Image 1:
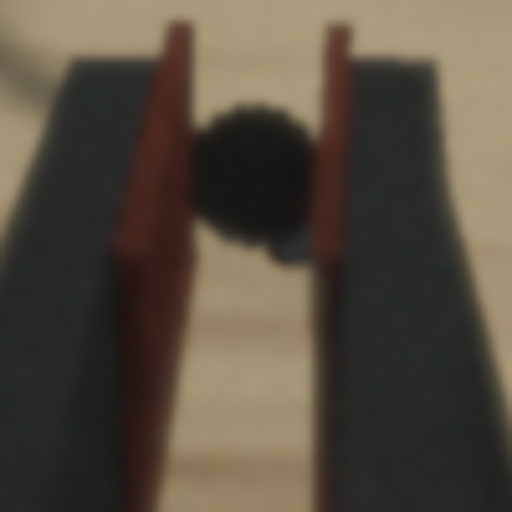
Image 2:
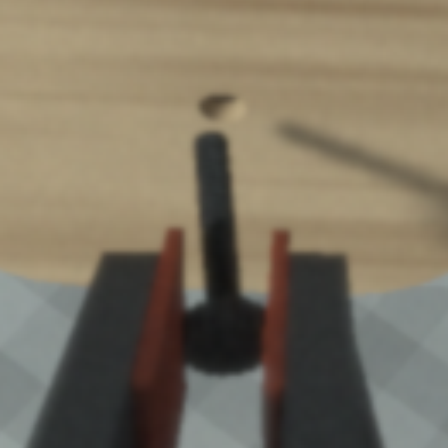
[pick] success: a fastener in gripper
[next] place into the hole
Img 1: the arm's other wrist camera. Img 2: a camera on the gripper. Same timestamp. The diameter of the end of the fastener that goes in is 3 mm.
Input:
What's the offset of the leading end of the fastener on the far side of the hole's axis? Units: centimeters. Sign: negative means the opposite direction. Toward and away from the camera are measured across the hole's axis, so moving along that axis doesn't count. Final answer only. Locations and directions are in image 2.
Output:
-0.13
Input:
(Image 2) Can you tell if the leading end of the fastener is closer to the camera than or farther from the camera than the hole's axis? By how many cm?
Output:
0.13 cm closer
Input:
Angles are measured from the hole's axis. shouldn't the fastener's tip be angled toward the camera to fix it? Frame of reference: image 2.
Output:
yes
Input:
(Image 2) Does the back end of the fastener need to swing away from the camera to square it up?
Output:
Yes
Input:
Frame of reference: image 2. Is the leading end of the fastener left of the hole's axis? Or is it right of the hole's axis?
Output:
Left
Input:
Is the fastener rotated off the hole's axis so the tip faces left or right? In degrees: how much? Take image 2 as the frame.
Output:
7° left
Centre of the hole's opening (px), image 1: [293, 237]
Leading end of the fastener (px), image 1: [303, 241]
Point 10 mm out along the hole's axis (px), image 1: [294, 191]
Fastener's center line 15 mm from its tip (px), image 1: [267, 192]
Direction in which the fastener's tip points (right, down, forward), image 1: [0.07, 0.24, 0.97]
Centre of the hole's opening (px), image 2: [221, 108]
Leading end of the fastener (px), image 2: [210, 140]
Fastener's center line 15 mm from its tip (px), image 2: [223, 292]
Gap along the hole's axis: 0.43 cm
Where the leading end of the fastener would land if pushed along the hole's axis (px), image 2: [214, 98]
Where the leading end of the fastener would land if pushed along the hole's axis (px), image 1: [303, 259]
